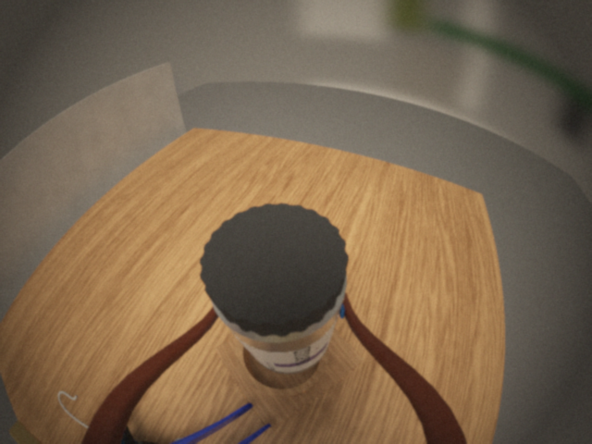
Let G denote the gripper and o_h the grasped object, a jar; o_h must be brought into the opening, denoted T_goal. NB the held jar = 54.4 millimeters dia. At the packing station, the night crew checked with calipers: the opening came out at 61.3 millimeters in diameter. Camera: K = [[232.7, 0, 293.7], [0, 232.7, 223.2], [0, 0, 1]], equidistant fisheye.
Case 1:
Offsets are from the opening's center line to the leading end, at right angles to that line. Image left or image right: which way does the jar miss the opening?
Image right

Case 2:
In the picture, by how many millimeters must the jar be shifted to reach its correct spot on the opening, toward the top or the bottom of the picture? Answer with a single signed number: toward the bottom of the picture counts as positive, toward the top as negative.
+5.4 mm

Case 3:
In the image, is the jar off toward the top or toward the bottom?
Top
